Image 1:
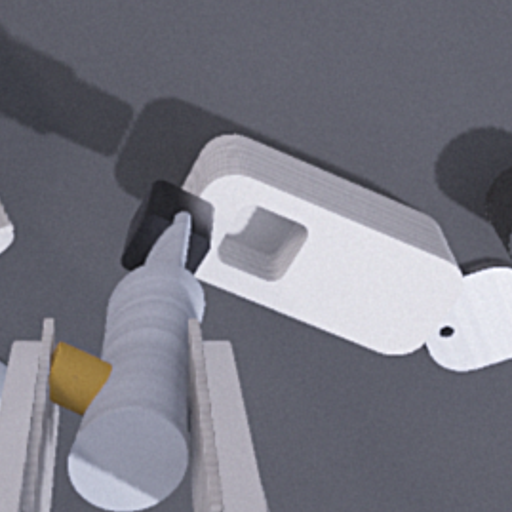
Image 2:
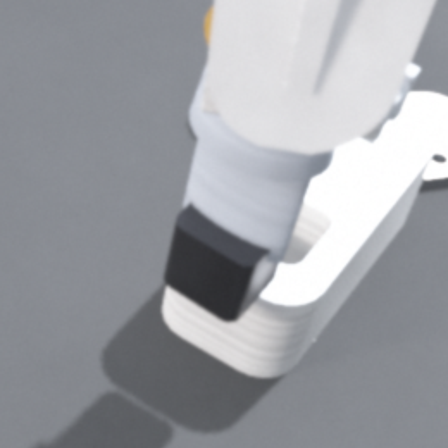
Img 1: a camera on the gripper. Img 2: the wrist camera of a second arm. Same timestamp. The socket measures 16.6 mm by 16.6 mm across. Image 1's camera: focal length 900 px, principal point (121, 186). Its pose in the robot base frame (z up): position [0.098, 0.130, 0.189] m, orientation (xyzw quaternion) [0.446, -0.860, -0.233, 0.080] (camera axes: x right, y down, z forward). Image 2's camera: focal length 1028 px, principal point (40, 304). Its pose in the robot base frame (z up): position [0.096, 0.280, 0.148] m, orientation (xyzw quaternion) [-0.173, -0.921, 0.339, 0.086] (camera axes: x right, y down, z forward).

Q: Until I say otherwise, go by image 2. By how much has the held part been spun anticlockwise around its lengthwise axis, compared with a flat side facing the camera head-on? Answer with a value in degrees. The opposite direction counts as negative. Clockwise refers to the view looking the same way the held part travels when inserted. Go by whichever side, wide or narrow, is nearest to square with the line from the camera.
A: -21

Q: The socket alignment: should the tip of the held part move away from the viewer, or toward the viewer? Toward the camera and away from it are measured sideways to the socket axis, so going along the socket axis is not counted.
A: away

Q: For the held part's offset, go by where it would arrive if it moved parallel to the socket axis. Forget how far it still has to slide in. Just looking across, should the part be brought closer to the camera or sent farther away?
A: farther away

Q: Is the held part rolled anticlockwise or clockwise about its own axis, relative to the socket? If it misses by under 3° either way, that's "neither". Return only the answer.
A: neither

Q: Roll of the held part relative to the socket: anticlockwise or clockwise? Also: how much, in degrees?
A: 2° clockwise

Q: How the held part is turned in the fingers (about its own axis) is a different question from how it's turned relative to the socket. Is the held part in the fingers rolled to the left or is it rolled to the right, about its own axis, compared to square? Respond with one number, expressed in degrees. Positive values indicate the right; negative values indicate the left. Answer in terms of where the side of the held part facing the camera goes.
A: -25

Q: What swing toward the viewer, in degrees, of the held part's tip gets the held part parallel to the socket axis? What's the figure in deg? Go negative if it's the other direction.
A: 4

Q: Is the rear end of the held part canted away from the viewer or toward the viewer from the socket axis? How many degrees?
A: 4° toward

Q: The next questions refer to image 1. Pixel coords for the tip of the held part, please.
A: (172, 215)

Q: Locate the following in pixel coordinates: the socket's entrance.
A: (261, 243)

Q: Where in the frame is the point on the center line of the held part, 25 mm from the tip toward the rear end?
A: (159, 284)

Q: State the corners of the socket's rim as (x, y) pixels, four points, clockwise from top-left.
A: (245, 199), (314, 228), (277, 286), (210, 258)

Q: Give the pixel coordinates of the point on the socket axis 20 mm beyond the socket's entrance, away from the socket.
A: (268, 297)

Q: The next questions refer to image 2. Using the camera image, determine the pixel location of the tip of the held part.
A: (218, 279)

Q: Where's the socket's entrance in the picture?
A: (275, 223)

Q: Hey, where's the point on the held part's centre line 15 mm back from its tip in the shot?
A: (236, 218)

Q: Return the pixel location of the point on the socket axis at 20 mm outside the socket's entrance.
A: (302, 136)

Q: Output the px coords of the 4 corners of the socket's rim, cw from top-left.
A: (258, 178), (338, 219), (295, 271), (212, 227)

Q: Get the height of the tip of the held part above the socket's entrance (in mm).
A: 3.4

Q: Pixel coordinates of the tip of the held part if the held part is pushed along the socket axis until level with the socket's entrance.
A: (215, 292)

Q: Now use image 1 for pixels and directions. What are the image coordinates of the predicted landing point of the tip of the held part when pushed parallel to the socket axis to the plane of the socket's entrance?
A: (172, 207)

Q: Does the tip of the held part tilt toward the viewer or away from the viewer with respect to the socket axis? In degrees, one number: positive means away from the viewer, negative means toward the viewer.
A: -1
